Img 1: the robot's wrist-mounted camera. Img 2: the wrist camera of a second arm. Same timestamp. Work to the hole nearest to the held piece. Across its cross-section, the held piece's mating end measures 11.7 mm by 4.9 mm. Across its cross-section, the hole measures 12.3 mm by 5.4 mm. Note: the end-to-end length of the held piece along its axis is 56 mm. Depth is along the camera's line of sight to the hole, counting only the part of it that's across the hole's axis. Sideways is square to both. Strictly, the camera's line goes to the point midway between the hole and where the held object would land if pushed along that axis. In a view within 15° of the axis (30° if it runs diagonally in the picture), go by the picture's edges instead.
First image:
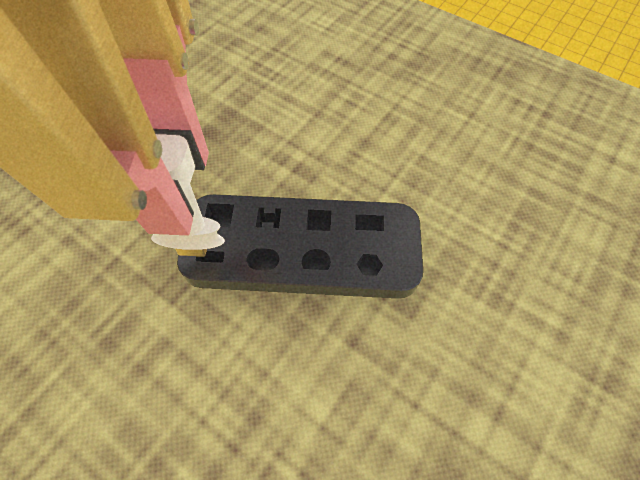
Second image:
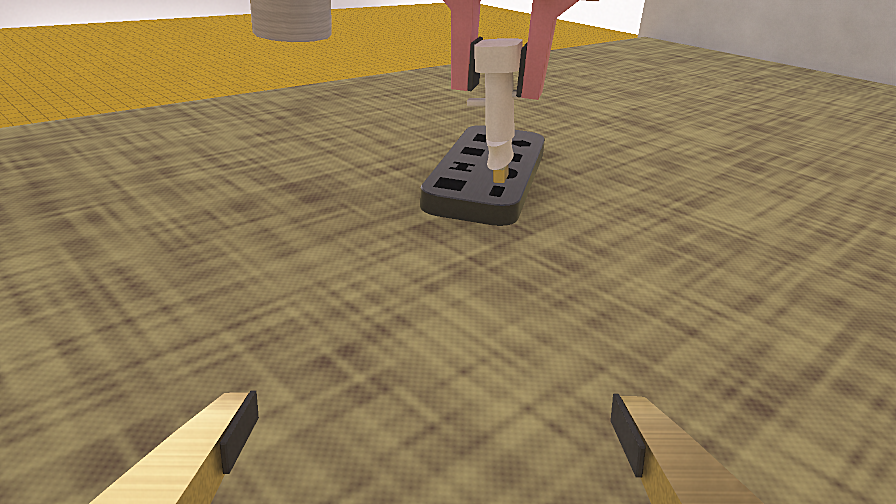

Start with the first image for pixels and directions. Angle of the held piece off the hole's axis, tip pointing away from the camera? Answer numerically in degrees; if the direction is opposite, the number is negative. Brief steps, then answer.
Tip at (192, 251)
10 mm back along its center line: (187, 237)
If it were straight, that would be at (186, 240)
The difference has a component of 1.9 px farther from the camera
At about 2.11 px/mm, that's 1.9 / 2.11 = 0.9 mm
Its upper end leans asin(0.9 / 10) = 5° that way, so its tip points closer to the camera
Answer: -5
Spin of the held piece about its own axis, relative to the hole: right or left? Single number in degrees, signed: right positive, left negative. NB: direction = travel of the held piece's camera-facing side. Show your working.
Across its tip, its midline runs from (179, 250) to (206, 252)
Matched to the hole, that would run from (179, 250) to (206, 252)
So it's rolled about 0°
Answer: 0
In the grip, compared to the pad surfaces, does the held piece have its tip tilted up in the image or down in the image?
down
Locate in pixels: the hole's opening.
(210, 256)
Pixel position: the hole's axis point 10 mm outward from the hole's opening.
(204, 246)
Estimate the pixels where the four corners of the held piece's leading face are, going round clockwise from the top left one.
(181, 246), (207, 247), (204, 256), (178, 255)
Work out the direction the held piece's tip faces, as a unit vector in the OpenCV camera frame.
[-0.02, 0.58, 0.82]
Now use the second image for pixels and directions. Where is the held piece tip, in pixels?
(500, 178)
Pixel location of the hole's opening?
(497, 191)
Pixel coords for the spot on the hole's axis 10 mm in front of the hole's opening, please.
(499, 169)
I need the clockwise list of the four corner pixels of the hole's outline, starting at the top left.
(493, 185), (505, 187), (500, 197), (488, 195)
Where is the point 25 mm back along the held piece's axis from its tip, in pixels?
(499, 120)
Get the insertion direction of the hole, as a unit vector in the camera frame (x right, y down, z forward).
[-0.06, 0.88, 0.47]
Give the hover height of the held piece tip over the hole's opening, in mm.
8.2
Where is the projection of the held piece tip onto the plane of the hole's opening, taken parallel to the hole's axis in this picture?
(499, 196)
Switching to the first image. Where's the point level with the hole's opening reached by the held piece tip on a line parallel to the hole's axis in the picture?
(197, 259)
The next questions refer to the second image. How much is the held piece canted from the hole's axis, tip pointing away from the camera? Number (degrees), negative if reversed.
-2
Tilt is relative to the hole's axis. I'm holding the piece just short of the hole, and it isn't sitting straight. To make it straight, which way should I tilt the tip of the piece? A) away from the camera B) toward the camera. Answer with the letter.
A
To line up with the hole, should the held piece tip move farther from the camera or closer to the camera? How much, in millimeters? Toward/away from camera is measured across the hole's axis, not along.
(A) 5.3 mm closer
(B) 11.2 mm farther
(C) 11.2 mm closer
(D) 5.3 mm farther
D
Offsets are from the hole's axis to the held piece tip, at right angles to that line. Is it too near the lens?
Yes
